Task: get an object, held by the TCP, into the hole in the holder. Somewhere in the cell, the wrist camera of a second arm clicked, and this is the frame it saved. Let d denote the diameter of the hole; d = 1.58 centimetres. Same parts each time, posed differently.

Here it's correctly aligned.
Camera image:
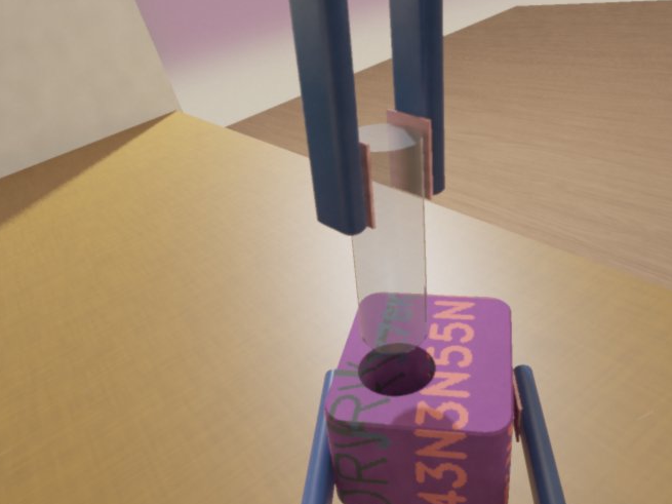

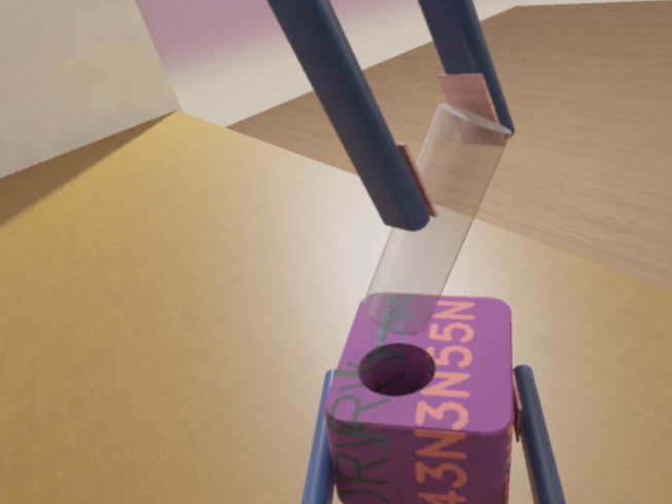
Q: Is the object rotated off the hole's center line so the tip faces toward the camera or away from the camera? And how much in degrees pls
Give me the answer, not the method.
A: Toward, 7°
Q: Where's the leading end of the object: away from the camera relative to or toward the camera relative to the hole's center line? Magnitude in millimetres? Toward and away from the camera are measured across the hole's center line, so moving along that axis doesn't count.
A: Away, 0.1 mm
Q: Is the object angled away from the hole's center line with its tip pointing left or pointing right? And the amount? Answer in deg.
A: Left, 23°
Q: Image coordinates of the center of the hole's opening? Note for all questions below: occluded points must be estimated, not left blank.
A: [396, 368]

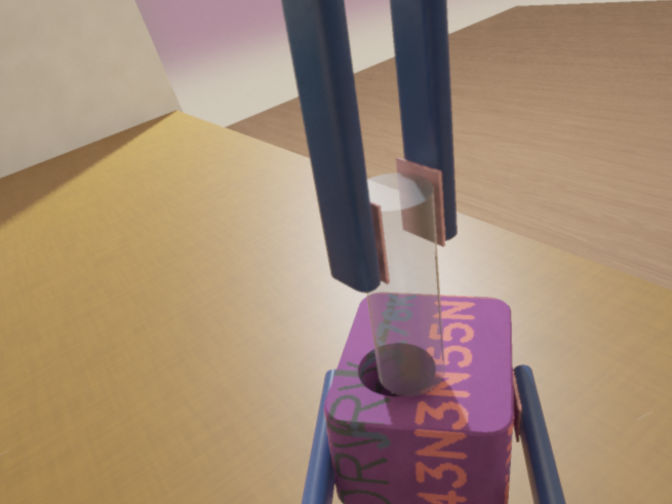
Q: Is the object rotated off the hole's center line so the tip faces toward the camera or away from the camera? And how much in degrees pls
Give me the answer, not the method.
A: Away, 2°
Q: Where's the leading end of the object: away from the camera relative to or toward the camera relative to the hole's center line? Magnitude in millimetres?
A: Toward, 3.3 mm
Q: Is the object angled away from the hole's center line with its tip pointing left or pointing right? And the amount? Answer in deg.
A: Right, 2°
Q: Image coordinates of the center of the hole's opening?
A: [396, 368]

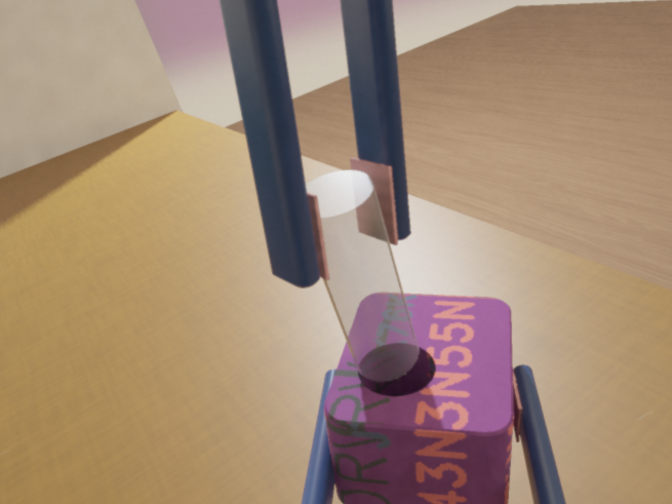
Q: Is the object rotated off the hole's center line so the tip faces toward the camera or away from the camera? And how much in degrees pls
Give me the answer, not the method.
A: Away, 8°
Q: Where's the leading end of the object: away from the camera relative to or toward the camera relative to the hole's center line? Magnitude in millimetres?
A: Away, 0.7 mm
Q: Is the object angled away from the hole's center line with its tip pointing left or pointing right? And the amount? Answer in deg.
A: Right, 10°
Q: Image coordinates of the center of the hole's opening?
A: [396, 368]

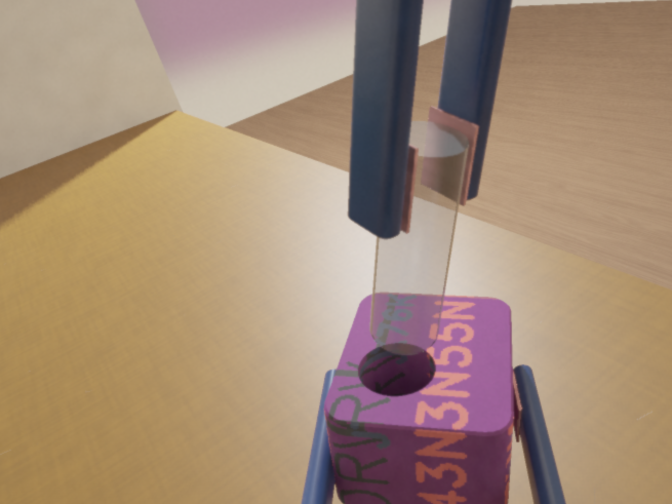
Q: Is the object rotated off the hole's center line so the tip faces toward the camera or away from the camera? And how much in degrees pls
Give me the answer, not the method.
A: Away, 5°
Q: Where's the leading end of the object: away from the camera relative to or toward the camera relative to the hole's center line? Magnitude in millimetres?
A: Toward, 1.8 mm
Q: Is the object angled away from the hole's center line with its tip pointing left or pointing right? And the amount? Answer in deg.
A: Left, 7°
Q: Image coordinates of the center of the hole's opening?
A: [396, 368]

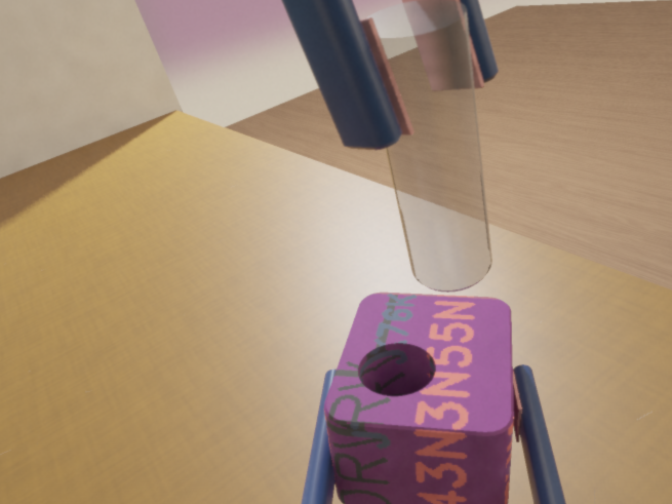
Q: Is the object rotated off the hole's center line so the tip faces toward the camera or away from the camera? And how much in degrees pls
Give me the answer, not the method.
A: Away, 8°
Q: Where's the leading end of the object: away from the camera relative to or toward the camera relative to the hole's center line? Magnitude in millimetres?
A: Toward, 10.1 mm
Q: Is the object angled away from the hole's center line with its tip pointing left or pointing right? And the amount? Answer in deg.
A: Right, 7°
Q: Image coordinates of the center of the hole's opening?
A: [396, 368]

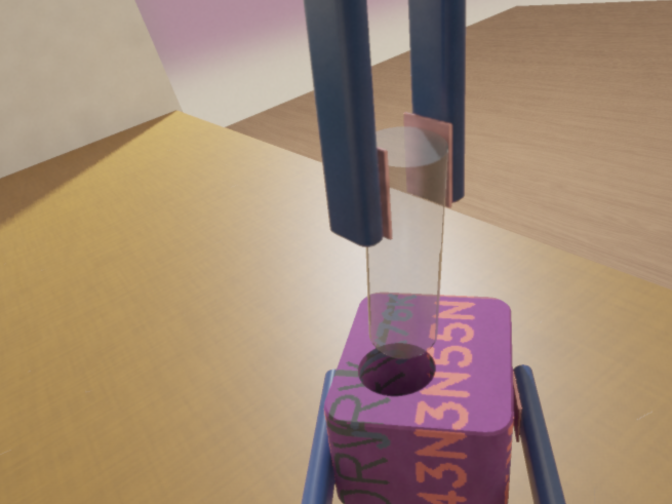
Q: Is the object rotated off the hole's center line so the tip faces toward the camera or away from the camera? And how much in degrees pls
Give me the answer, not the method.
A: Away, 7°
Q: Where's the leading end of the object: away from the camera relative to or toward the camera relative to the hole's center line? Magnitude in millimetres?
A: Toward, 2.0 mm
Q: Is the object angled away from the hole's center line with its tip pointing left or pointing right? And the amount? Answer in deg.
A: Left, 3°
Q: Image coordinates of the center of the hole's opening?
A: [396, 368]

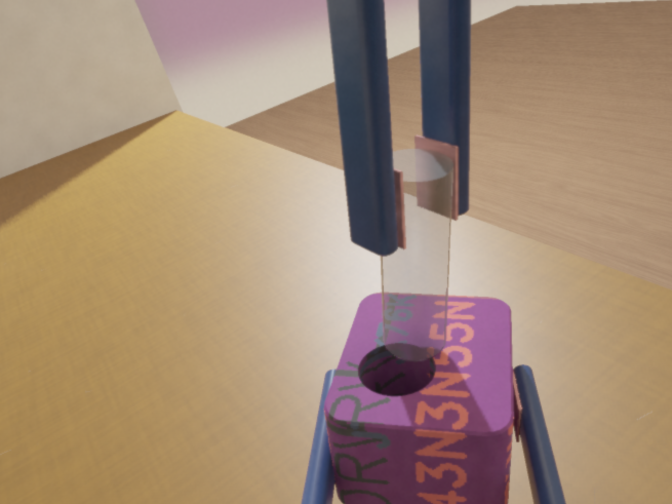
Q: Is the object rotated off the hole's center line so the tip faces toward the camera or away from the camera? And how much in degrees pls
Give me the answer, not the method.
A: Away, 3°
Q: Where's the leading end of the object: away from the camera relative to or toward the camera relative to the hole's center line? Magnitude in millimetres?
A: Away, 5.3 mm
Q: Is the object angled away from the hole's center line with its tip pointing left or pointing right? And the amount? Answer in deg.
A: Left, 2°
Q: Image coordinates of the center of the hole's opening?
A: [396, 368]
